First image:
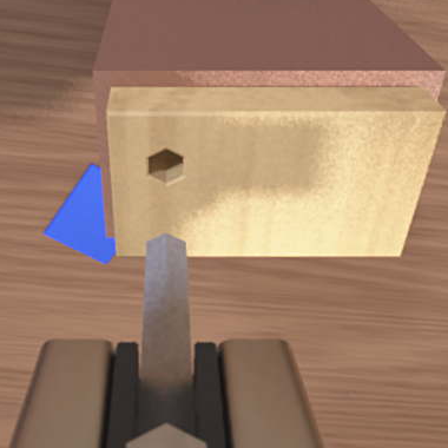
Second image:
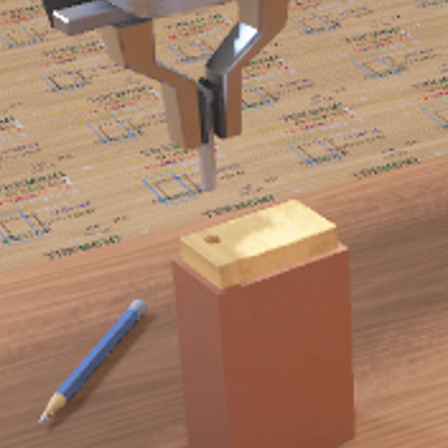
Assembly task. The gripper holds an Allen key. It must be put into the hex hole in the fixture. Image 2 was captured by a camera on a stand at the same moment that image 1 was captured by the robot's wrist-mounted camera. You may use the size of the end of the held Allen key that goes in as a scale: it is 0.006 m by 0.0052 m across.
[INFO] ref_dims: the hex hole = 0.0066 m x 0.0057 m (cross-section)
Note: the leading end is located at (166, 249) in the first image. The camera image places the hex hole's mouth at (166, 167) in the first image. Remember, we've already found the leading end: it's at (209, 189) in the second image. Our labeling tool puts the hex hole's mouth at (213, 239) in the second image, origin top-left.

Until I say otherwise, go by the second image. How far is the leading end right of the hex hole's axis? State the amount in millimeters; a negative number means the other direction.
0.0
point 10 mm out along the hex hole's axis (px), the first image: (166, 202)
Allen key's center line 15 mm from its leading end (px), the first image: (166, 335)
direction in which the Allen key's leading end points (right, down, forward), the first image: [0.00, -0.58, 0.81]
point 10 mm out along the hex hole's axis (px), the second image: (211, 215)
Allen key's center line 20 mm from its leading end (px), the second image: (205, 139)
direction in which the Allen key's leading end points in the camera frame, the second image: [0.06, 0.89, 0.45]
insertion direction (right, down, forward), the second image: [0.06, 0.89, 0.45]
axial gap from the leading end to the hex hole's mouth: 20.9 mm
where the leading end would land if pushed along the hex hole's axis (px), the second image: (213, 239)
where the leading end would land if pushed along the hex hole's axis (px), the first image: (166, 167)
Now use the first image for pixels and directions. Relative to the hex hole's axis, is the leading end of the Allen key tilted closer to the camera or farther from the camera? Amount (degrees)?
0.2° farther
